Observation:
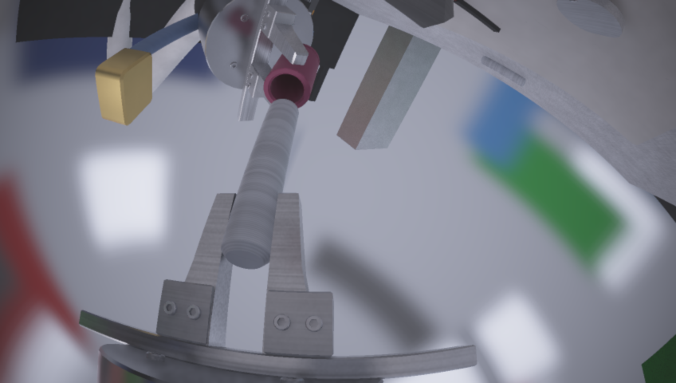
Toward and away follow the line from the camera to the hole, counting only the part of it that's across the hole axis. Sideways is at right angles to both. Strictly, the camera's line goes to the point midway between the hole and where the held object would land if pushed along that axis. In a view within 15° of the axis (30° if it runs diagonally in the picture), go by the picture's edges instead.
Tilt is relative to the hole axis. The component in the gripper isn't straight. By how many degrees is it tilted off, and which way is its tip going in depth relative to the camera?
3°, tip away from the camera

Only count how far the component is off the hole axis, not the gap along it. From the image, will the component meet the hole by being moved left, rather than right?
Yes

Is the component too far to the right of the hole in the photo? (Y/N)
Y

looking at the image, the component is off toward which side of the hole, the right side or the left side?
the right side

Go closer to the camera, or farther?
Closer.

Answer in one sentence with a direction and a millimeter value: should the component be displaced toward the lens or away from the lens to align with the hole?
It should be displaced 6.1 mm toward the lens.

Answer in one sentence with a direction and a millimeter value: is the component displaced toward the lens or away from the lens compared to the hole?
It is displaced 6.1 mm away from the lens.

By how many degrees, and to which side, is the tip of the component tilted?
2° to the left

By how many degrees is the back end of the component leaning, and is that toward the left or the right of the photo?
2°, toward the right.
